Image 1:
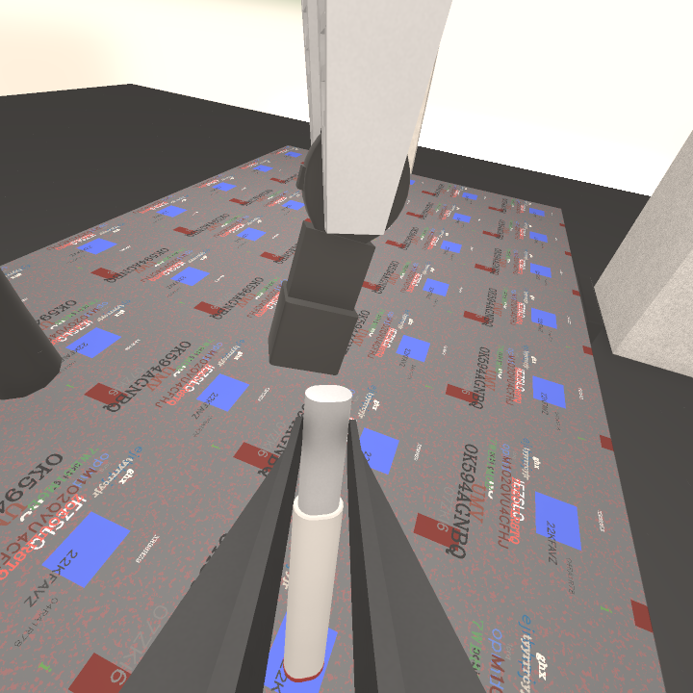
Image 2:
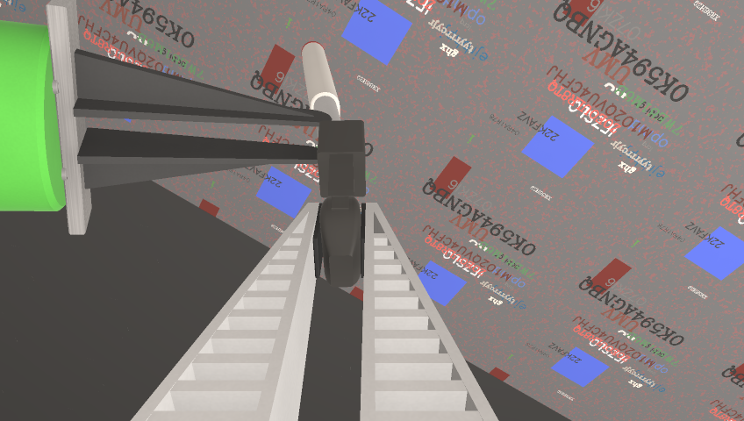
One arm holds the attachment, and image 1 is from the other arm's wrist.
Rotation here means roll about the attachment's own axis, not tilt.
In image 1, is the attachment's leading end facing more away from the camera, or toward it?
away
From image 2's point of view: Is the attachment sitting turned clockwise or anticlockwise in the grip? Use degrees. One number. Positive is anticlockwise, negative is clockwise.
0
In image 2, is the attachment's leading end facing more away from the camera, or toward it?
away
